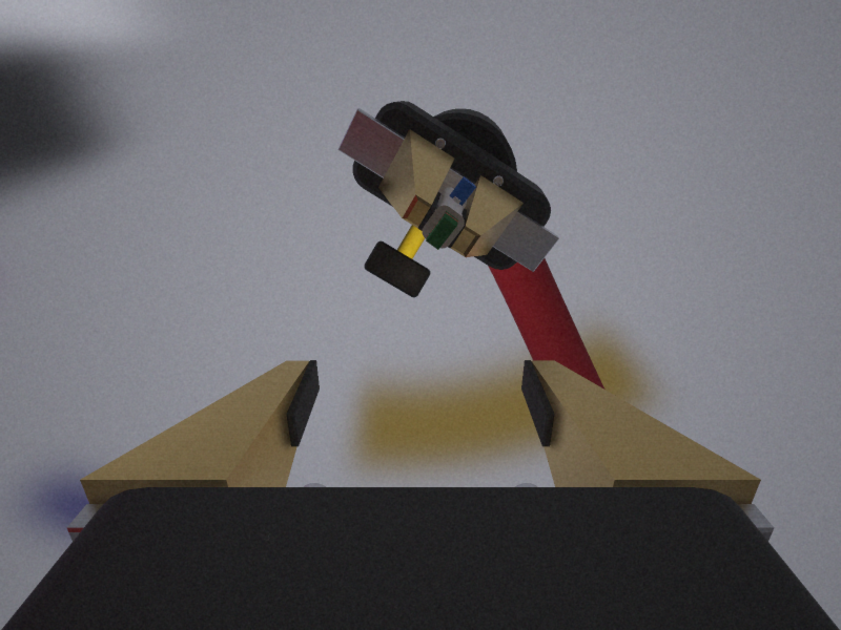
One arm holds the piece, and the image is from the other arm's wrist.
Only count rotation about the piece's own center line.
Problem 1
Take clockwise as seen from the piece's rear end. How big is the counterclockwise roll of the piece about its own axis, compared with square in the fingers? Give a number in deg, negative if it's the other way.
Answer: 5
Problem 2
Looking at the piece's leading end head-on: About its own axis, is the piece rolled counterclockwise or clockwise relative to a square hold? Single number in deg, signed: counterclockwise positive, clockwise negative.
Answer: -5
